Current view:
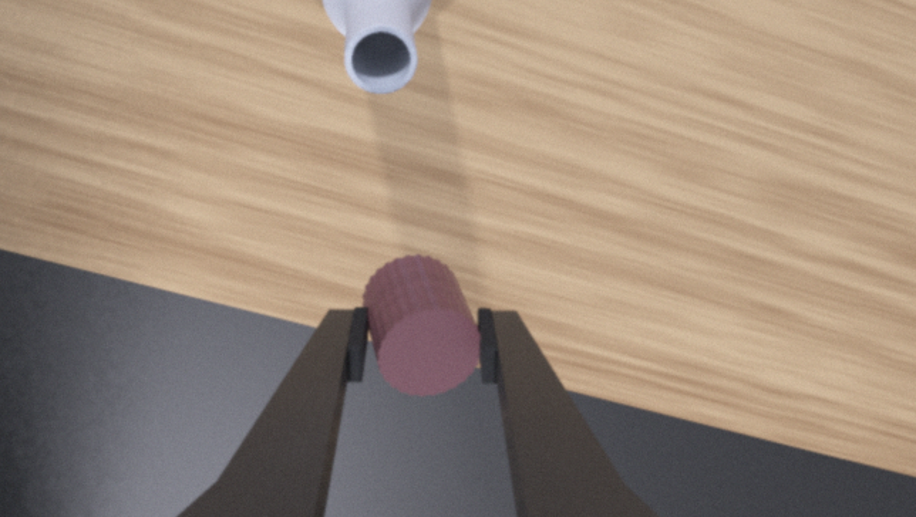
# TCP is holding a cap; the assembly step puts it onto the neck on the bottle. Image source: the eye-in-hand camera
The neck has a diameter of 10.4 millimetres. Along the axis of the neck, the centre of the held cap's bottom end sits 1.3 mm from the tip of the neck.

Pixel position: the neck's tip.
(381, 60)

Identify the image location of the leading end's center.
(410, 296)

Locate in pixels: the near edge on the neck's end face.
(378, 25)

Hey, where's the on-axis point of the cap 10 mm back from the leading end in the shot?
(423, 332)

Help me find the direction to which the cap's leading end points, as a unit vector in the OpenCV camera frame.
[-0.20, -0.49, 0.85]

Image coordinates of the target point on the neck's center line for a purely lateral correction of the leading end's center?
(381, 63)

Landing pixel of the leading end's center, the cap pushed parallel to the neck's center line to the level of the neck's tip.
(410, 292)

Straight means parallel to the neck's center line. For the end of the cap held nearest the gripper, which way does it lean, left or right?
right

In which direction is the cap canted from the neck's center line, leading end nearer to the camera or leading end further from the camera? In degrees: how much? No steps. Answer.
1° nearer

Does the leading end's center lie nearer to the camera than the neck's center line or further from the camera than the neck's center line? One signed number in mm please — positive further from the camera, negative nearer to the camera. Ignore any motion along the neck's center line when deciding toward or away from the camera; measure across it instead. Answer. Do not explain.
+39.8

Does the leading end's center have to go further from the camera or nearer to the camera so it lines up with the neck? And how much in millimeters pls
39.8 mm nearer

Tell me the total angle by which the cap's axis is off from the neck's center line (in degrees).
8
